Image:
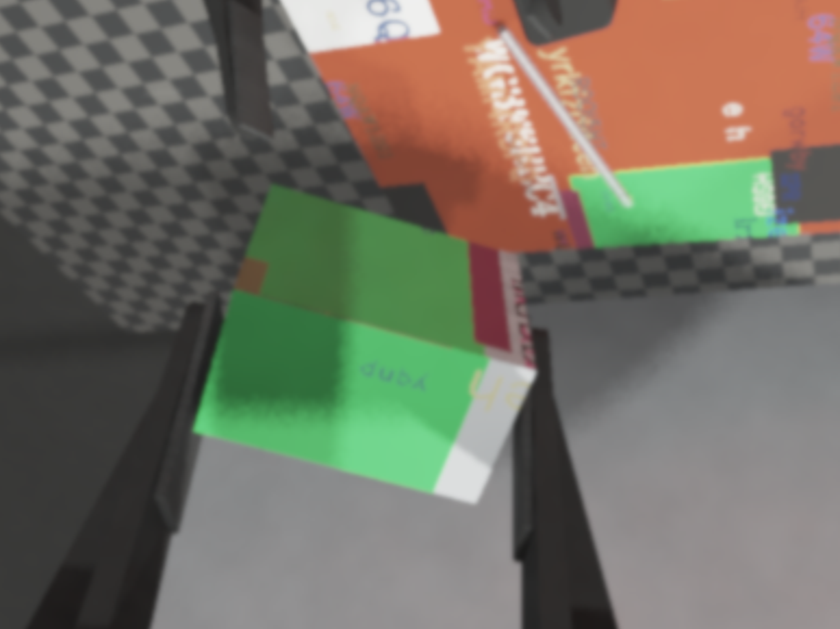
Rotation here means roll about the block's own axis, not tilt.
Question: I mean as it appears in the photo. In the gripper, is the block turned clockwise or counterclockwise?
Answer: clockwise
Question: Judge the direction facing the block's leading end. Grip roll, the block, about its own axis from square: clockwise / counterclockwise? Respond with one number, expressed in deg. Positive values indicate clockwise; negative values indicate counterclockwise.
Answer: -14
